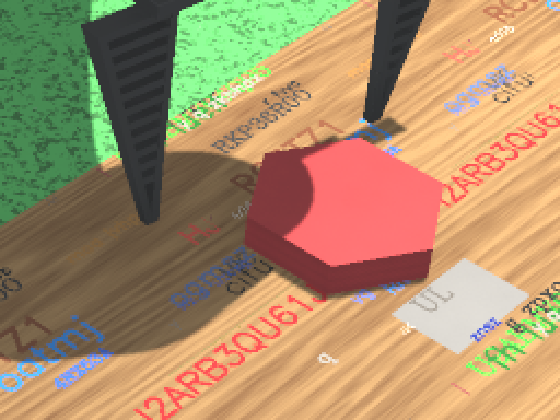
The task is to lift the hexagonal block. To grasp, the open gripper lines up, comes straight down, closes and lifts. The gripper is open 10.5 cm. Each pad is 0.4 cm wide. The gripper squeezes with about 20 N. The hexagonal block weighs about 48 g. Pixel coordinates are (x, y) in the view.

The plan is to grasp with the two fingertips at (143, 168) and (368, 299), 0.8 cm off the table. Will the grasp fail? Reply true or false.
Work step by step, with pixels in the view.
Way in: clear.
The fingers overlap it by 0.5 cm from their tips.
They only catch its edge, so the first finger pushes it aside.
Answer: true
